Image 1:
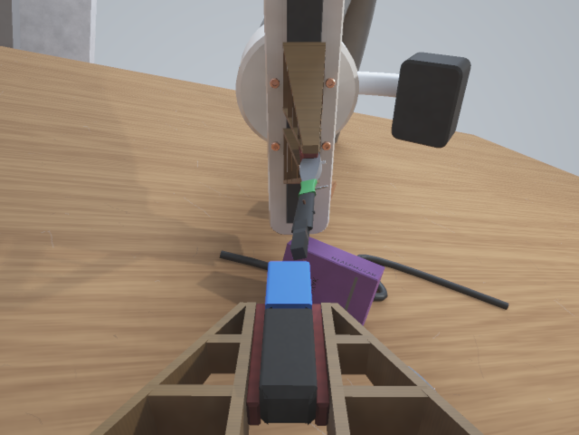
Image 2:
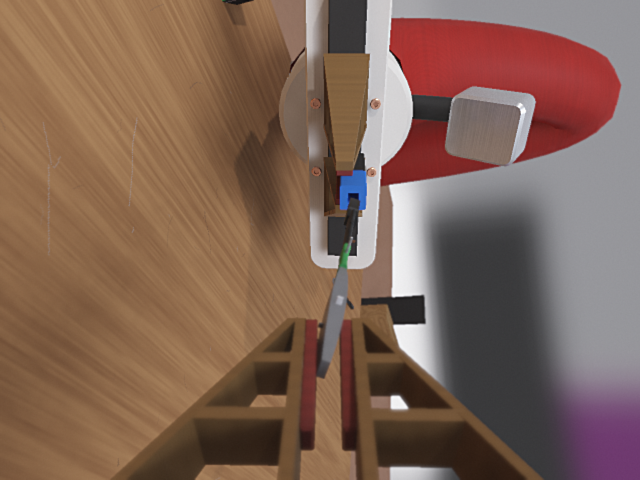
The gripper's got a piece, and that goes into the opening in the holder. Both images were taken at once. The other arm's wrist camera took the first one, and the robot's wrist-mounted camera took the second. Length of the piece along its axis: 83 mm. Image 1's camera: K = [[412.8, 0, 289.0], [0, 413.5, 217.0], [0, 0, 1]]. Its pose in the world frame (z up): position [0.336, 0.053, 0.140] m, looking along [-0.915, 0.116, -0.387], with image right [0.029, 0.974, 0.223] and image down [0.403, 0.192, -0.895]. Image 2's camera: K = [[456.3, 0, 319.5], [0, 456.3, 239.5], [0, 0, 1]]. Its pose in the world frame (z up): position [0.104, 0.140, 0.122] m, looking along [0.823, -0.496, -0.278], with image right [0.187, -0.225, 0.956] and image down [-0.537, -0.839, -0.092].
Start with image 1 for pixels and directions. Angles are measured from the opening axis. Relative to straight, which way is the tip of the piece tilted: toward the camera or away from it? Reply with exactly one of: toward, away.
toward

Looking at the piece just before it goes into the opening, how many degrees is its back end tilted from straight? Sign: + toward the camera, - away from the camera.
-5°

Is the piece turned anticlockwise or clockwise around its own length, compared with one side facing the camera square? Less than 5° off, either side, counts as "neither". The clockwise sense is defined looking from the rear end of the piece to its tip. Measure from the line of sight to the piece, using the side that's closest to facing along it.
Clockwise

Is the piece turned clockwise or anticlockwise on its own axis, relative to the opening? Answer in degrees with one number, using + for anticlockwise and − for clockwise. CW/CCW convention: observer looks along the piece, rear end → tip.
-16

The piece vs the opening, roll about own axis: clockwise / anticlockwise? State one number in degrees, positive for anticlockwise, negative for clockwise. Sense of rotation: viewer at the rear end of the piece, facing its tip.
-16

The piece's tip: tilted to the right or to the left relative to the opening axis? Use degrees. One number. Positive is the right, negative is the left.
-5

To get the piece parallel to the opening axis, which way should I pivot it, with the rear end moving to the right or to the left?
Left
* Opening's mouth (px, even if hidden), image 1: [288, 277]
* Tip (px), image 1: [298, 253]
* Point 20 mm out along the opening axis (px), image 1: [289, 231]
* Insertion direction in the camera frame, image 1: [0.00, 0.52, -0.85]
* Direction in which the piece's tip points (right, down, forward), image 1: [-0.10, 0.45, -0.89]
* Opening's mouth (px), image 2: [353, 197]
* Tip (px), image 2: [354, 203]
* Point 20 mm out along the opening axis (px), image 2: [353, 224]
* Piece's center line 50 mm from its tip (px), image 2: [340, 276]
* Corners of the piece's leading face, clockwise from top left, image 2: [350, 197], [360, 200], [357, 209], [347, 206]
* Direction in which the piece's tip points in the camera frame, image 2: [0.13, -0.43, 0.89]
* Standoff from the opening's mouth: 9 mm
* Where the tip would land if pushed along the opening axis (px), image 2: [353, 191]
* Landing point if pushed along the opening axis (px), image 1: [299, 277]
